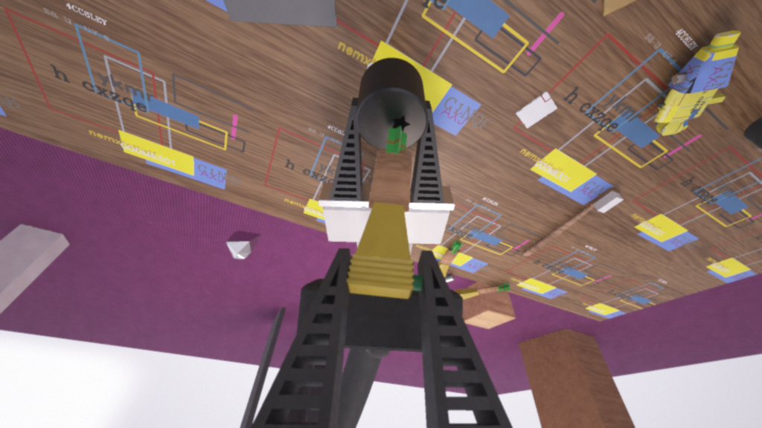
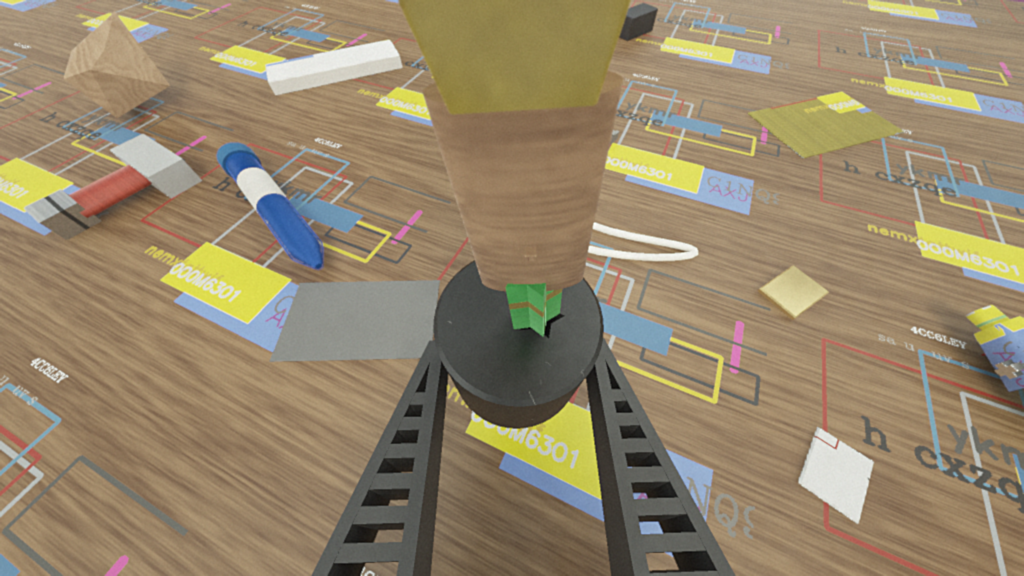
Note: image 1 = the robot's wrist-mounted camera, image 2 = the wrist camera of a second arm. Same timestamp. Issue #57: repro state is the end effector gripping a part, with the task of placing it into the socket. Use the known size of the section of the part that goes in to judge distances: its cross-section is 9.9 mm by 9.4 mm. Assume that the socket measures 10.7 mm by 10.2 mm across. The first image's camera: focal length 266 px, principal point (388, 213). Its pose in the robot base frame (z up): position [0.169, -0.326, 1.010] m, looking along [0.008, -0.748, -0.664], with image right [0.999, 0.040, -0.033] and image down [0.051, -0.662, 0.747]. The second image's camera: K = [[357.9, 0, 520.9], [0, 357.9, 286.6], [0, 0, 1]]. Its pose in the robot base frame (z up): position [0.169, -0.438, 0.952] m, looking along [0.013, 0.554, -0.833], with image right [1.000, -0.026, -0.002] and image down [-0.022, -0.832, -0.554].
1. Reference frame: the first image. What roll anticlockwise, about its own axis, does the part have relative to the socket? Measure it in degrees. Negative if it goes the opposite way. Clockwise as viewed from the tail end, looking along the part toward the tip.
0

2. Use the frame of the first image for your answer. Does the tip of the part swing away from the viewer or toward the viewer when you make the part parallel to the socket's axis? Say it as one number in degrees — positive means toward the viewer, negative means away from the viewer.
-1

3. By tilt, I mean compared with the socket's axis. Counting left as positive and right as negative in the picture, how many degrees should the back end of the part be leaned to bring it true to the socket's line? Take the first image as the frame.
-5°

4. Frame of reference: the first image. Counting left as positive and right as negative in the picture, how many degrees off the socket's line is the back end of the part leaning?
5°

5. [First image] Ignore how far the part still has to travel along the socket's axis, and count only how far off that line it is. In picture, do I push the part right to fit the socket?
Yes

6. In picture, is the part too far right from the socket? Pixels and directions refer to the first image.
No

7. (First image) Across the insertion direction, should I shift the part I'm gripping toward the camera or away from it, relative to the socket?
I should shift it toward the camera.

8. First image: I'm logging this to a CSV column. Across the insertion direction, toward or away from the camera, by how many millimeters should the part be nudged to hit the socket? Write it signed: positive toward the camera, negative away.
2
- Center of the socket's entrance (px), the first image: (400, 124)
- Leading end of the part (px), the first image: (397, 133)
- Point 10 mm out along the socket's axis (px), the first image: (400, 135)
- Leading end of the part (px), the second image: (534, 314)
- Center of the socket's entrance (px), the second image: (539, 316)
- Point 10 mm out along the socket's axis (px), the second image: (543, 295)
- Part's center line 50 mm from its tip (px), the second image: (521, 75)
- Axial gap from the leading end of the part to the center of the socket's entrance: 5 mm
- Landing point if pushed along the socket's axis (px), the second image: (532, 324)
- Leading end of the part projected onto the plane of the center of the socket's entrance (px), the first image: (396, 127)
